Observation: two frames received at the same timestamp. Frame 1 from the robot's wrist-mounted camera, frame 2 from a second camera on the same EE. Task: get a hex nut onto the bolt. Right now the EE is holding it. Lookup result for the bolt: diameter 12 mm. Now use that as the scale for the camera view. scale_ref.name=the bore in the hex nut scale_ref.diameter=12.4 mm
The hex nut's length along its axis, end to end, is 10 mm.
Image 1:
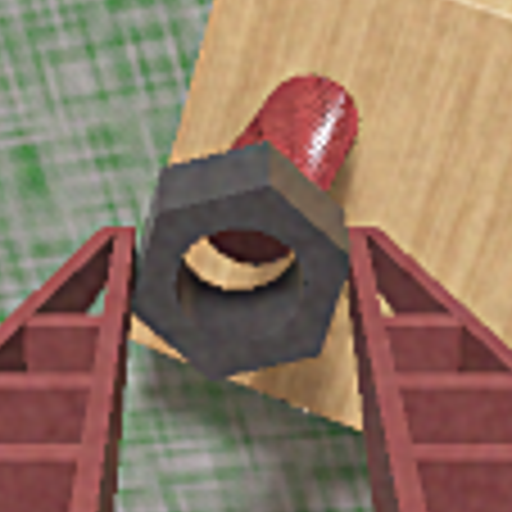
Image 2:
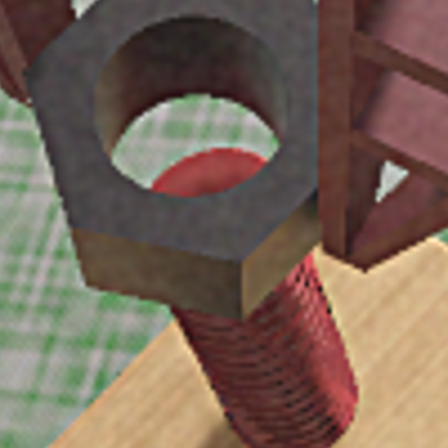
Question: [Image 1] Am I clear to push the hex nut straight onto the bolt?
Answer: No. Swing the hex nut's rear end 16° left and 3° up in the image, pivoting on its leading end. Then guide it straight on.
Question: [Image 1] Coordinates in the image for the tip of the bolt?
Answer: (248, 217)
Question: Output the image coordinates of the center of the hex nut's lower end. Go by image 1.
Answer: (239, 235)
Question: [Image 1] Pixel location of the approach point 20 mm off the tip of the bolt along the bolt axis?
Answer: (191, 304)
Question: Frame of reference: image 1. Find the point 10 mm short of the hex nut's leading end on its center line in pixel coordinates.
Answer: (240, 284)
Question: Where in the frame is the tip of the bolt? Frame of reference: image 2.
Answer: (210, 211)
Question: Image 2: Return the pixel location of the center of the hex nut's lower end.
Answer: (197, 178)
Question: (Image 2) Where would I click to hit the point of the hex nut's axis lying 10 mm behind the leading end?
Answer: (191, 106)
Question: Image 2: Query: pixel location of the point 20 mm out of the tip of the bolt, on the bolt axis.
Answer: (128, 21)
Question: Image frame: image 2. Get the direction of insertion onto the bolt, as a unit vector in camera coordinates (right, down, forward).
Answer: [0.27, 0.36, 0.89]
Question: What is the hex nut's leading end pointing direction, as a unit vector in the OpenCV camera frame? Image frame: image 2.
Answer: [0.05, 0.20, 0.98]
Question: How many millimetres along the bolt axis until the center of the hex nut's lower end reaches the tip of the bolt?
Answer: 4.2 mm
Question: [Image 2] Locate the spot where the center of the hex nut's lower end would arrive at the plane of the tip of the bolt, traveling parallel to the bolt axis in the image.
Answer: (212, 213)
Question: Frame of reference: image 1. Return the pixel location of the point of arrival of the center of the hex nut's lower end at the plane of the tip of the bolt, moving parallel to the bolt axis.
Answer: (249, 218)
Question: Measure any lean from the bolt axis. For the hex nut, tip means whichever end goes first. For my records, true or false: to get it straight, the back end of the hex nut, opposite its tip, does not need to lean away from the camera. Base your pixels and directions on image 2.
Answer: False
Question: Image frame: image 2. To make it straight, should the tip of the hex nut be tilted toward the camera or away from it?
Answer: The tip should be tilted 14° toward the camera.
